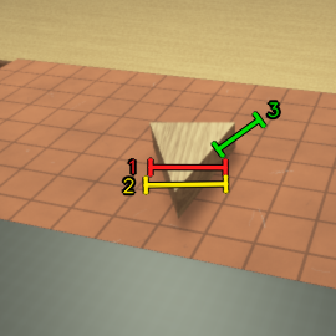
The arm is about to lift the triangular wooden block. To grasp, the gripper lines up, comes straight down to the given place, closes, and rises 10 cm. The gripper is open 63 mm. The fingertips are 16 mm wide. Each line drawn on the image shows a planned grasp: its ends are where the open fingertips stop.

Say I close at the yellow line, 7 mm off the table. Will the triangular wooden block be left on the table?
No.
